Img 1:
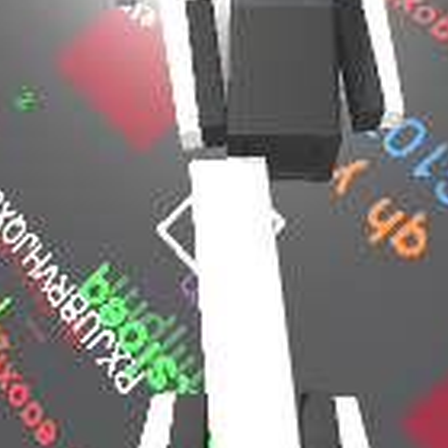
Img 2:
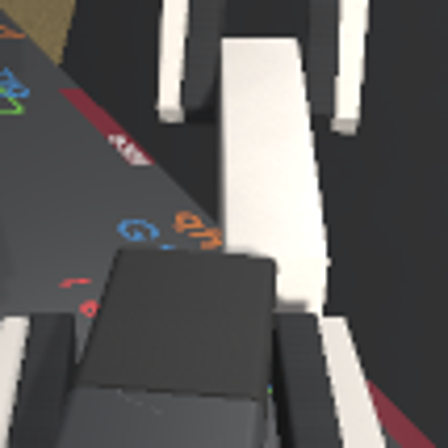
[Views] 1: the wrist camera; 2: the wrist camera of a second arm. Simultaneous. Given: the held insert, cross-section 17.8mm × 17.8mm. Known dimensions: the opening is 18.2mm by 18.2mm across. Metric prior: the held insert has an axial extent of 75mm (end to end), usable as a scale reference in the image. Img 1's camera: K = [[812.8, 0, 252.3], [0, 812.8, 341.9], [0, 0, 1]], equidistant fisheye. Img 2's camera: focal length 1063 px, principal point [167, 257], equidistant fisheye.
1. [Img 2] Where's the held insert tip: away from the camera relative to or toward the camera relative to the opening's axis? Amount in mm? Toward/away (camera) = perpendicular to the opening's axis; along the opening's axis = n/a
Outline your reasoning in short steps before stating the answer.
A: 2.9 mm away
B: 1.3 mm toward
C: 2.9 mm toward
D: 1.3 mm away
Img 2: tip at [273, 295], opening at [195, 319]
Img 1: tip at [229, 180], opening at [282, 159]
Let g be the gap along the axis, d the offset away from img 2's camera, and s the offset to the right in img 2
s ≈ 12.9 mm
In img 2 it looks 6.8 mm out along the axis: 0.57 g - 0.82 d + 0.05 s = 6.8
In img 1 it looks 5.0 mm out along the axis: 0.9 g + 0.43 d + 0.02 s = 5.0
Solving: g = 6.6 mm, d = -2.9 mm
Answer: C
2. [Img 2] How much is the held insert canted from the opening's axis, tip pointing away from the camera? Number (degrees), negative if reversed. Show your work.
Tip at [273, 295]
50 mm back along its center line: [262, 133]
If it were straight, that would be at [284, 170]
The difference has a component of 35.5 px toward the camera
At about 4.27 px/mm, that's 35.5 / 4.27 = 8.3 mm
Its tail end leans asin(8.3 / 50) = 10° that way, so its tip points away from the camera
Answer: 10
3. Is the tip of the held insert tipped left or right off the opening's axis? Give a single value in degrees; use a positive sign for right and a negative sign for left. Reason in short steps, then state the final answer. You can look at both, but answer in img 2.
Tip at [273, 295]
50 mm back along its center line: [262, 133]
If it were straight, that would be at [284, 170]
The difference has a component of 27.1 px left
At about 4.67 px/mm, that's 27.1 / 4.67 = 5.8 mm
Its tail end leans asin(5.8 / 50) = 7° that way, so its tip points right
Answer: 7
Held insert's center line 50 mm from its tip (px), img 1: [247, 372]
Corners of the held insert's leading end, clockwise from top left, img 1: [190, 162], [265, 156], [265, 196], [194, 202]
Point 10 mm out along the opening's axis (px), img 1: [282, 196]
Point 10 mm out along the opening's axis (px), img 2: [201, 288]
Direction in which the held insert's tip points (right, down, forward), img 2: [-0.03, 0.65, -0.76]
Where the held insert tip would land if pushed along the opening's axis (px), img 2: [271, 316]
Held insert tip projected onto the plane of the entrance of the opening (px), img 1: [229, 155]
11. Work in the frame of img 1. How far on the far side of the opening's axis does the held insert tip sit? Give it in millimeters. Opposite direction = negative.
-1.9
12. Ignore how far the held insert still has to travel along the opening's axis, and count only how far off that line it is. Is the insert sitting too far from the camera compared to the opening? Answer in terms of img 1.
No
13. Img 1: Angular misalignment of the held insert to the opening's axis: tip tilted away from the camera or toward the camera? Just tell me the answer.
Away
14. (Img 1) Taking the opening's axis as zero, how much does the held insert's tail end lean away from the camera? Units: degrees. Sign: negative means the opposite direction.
-10
